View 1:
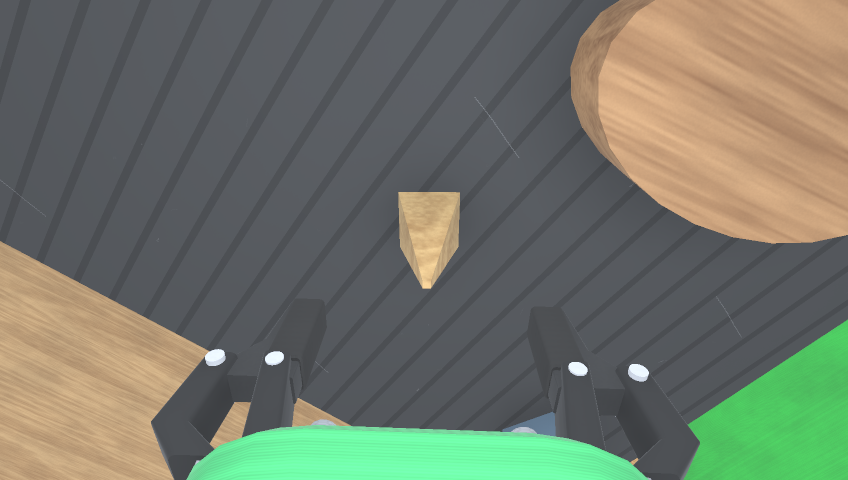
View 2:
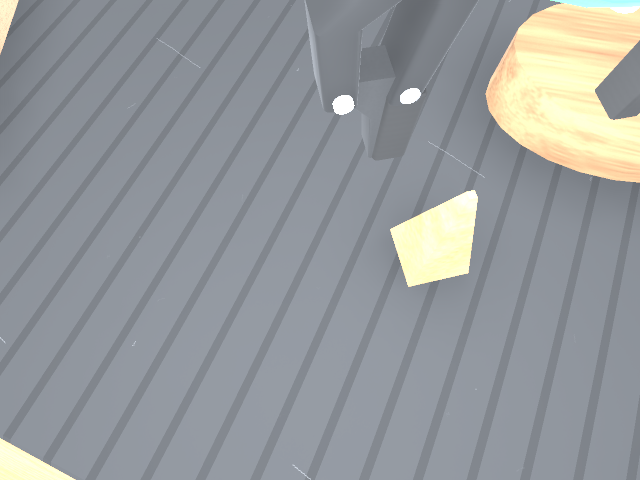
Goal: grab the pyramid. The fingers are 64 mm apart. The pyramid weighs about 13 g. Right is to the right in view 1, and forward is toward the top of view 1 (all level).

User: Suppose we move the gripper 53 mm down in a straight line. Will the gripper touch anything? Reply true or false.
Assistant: false
